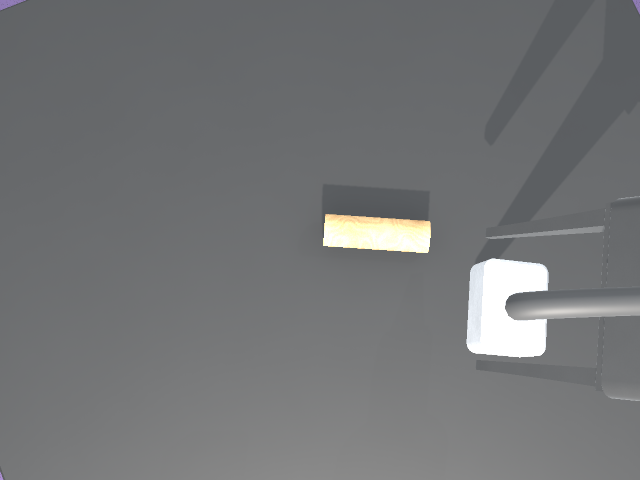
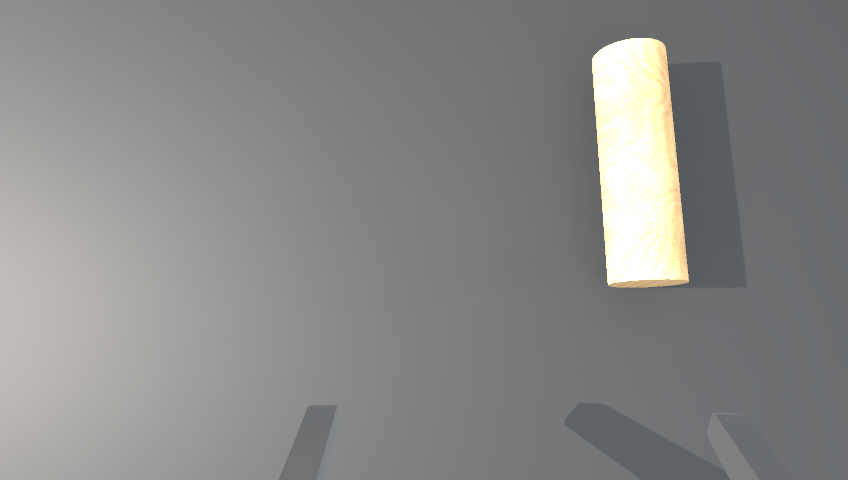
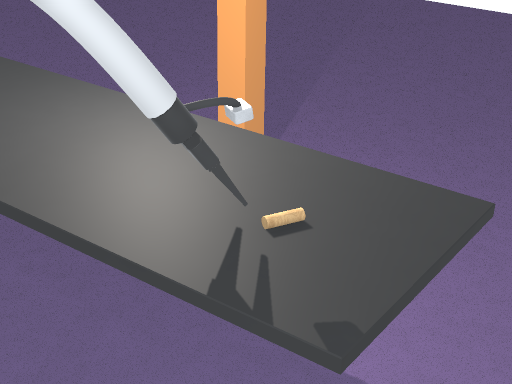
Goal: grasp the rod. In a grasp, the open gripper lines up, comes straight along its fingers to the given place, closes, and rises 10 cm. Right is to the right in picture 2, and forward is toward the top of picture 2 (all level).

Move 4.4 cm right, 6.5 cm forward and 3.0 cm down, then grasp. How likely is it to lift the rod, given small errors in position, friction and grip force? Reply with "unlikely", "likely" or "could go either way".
unlikely
